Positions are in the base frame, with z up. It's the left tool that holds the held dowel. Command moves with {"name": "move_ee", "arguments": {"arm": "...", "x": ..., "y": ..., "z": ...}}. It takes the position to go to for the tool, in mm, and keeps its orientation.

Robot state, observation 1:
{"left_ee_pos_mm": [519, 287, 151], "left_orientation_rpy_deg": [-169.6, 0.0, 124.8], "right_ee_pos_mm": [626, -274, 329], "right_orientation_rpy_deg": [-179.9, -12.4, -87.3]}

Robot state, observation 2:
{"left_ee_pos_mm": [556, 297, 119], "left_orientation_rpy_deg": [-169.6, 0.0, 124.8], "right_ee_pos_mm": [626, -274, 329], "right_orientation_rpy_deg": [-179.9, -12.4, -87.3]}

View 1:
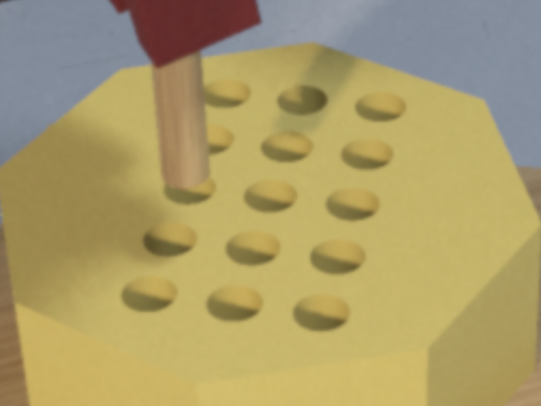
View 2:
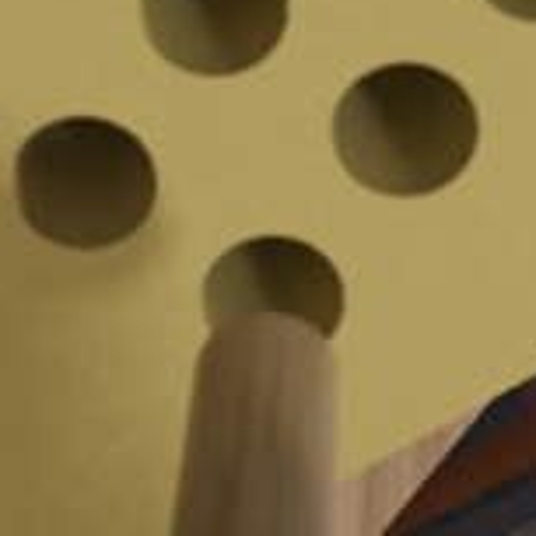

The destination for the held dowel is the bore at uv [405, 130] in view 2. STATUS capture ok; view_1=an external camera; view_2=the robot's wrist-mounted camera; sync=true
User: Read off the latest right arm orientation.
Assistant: [-179.9, -12.4, -87.3]

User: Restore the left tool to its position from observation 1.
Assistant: {"name": "move_ee", "arguments": {"arm": "left", "x": 519, "y": 287, "z": 151}}

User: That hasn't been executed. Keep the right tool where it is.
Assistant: {"name": "move_ee", "arguments": {"arm": "right", "x": 626, "y": -274, "z": 329}}

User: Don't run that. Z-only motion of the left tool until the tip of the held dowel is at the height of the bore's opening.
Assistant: {"name": "move_ee", "arguments": {"arm": "left", "x": 556, "y": 297, "z": 97}}
